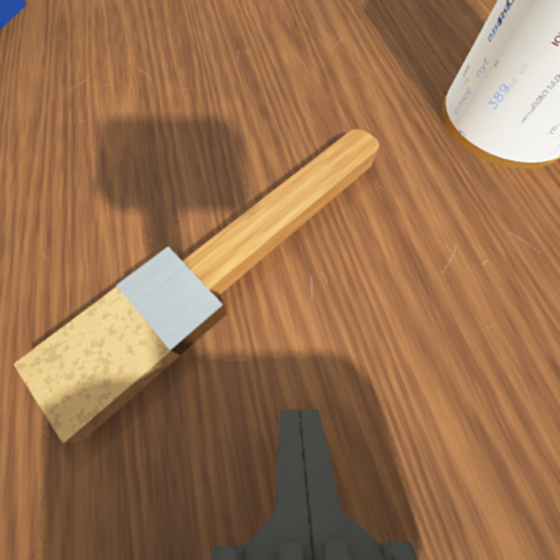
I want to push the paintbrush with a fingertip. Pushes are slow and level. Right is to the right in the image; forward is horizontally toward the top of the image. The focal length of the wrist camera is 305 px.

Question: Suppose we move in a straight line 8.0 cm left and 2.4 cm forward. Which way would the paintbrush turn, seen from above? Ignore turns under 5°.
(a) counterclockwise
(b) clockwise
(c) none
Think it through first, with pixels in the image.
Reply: The push goes from [299, 418] to [96, 353].
In the image, it goes mostly left.
The center of mass is at [211, 270].
The push's line passes below the center of mass.
Pushing left, below the center of mass, turns it clockwise.
Answer: b

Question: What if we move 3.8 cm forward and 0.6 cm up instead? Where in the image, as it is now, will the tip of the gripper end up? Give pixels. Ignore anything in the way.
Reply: [297, 314]

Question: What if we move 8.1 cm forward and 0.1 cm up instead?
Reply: [295, 229]
